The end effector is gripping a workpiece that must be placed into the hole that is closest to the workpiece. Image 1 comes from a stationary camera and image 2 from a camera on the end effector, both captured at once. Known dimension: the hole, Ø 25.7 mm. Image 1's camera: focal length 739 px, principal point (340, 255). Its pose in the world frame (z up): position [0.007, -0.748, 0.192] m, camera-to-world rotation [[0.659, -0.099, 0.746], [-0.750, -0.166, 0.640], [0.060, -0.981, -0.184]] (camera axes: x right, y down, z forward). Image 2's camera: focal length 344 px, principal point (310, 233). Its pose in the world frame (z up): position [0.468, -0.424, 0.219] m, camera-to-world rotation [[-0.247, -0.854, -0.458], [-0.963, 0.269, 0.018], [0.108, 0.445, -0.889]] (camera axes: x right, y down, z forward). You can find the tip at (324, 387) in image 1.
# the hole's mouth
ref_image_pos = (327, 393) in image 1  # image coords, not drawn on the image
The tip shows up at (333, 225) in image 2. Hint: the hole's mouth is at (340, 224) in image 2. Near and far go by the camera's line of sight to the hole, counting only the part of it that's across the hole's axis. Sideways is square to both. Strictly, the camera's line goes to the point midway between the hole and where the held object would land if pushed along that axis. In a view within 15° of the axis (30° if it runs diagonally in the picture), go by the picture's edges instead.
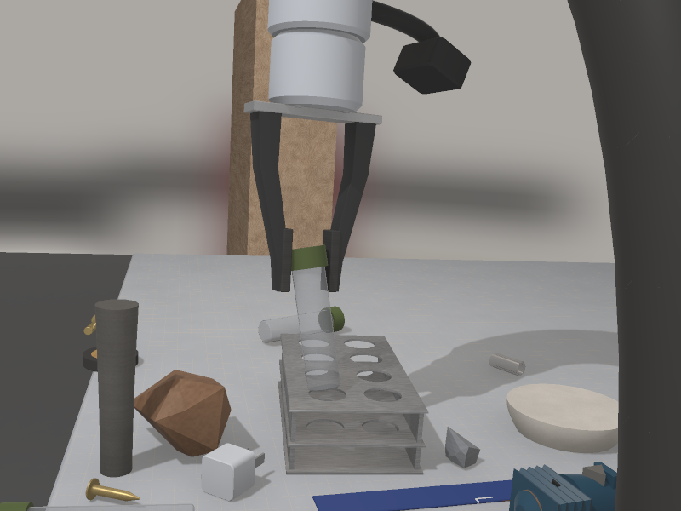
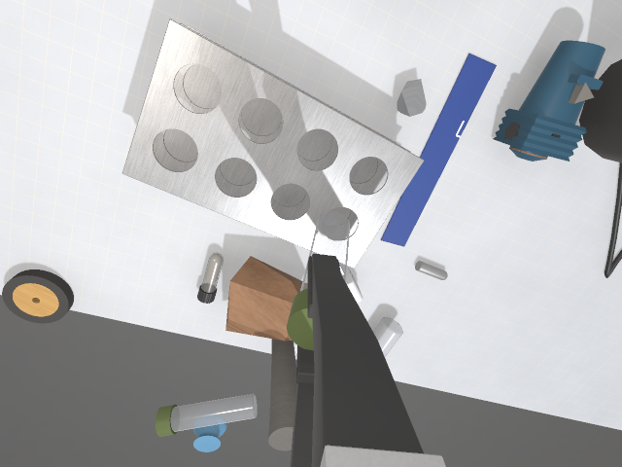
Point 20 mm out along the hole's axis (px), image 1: (329, 365)
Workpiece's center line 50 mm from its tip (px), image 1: (314, 314)
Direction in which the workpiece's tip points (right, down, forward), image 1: [0.13, 0.99, 0.03]
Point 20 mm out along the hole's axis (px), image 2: (345, 237)
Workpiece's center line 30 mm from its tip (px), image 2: (329, 249)
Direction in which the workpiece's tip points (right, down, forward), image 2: [0.13, -0.51, 0.85]
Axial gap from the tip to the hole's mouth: 2.6 mm
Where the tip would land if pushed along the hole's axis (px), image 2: (332, 223)
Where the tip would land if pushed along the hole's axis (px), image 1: (324, 391)
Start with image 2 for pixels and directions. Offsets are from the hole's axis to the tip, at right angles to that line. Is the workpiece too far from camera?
No
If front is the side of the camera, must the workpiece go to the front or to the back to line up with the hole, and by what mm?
To the back, 2.6 mm.
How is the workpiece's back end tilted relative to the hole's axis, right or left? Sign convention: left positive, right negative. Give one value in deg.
14
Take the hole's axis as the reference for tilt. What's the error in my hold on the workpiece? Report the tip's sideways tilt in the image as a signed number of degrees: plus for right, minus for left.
14°
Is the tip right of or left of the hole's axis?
Left
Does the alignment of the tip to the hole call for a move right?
Yes
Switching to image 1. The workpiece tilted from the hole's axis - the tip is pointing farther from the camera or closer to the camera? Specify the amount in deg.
Closer, 9 degrees
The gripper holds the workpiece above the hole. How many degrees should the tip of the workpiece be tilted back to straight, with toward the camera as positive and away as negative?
-9°
